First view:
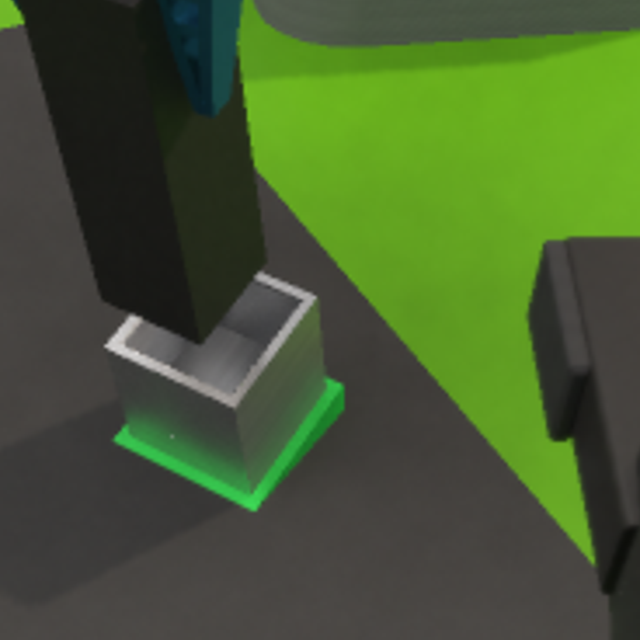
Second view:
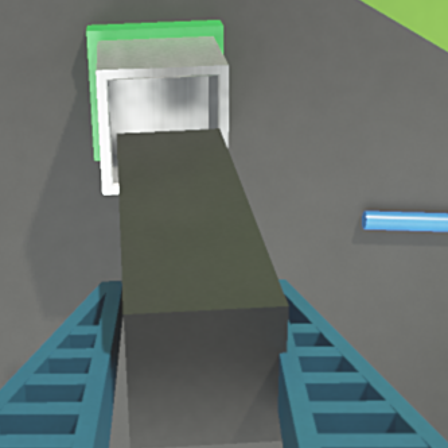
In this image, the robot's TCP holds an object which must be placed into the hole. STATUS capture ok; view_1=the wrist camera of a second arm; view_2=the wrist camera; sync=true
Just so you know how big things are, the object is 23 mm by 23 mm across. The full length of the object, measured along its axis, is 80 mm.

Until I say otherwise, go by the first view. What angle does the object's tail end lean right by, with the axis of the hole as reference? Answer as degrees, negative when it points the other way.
0
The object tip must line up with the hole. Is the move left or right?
Right
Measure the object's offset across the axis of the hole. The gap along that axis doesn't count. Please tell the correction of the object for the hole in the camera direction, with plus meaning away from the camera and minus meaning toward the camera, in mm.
+4 mm
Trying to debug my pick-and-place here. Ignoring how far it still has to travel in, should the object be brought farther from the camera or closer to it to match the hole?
Farther
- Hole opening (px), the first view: (211, 321)
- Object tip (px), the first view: (184, 281)
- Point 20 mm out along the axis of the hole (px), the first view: (199, 257)
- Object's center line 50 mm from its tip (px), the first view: (144, 88)
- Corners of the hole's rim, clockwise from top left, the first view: (193, 255), (300, 300), (230, 393), (121, 343)
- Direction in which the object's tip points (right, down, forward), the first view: [0.10, 0.63, 0.77]
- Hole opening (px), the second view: (164, 131)
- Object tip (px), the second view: (169, 179)
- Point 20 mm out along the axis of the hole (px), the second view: (169, 159)
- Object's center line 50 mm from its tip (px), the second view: (188, 282)
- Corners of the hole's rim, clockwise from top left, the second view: (107, 80), (217, 76), (218, 179), (113, 184)
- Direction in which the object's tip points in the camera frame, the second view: [-0.05, -0.41, 0.91]
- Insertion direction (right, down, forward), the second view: [-0.05, -0.41, 0.91]
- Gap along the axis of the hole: 18 mm
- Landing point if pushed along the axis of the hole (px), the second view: (164, 152)
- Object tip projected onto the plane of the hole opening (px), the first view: (196, 339)
